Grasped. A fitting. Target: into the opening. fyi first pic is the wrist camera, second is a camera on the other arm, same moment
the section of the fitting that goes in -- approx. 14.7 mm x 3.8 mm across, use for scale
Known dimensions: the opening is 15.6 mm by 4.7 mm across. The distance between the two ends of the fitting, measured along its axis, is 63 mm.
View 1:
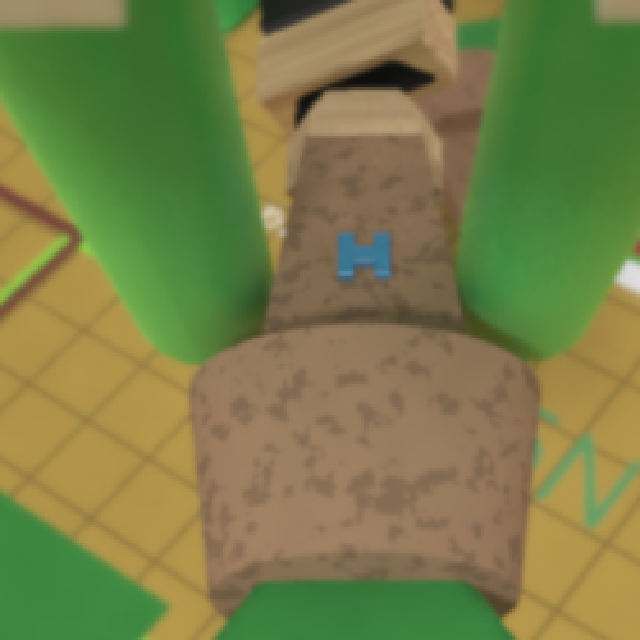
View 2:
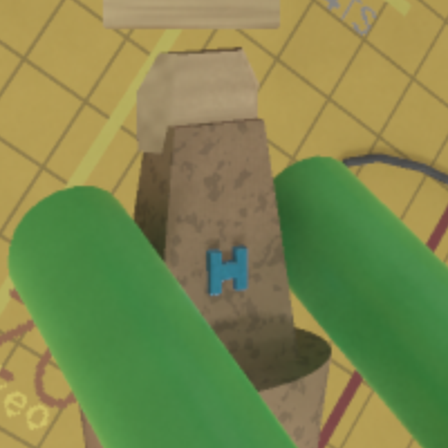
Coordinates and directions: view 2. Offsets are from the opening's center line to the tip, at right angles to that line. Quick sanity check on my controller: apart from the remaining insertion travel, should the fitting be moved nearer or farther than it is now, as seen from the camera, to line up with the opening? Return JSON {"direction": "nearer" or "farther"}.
{"direction": "farther"}
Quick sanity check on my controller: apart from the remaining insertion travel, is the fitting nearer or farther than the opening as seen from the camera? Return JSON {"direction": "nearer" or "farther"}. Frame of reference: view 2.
{"direction": "nearer"}
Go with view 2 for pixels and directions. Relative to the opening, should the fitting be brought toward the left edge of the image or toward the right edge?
It should be brought toward the left edge.
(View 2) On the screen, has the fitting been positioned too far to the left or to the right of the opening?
It has been positioned too far to the right.
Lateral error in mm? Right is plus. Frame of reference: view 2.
1.6 mm
